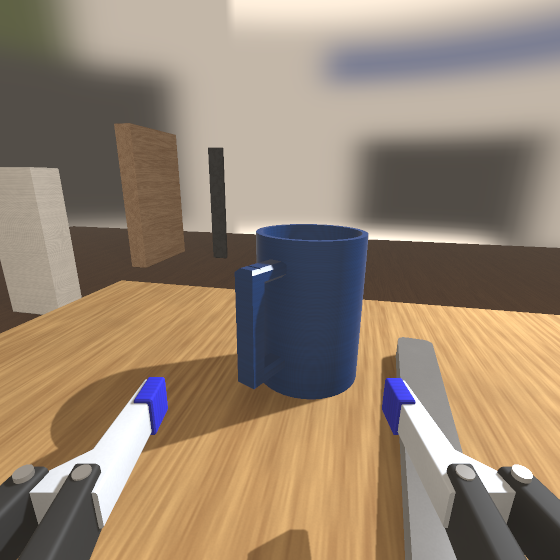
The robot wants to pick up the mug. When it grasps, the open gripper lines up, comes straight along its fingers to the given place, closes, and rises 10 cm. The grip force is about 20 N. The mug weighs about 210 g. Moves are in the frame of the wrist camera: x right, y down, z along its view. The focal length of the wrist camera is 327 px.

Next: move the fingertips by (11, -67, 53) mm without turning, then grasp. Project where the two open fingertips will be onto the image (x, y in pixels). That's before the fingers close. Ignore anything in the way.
(218, 242) and (372, 243)

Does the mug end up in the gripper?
No.

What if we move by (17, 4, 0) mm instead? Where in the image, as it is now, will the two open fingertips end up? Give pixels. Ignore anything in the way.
(210, 403) and (426, 404)

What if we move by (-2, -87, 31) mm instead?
(183, 195) and (358, 197)
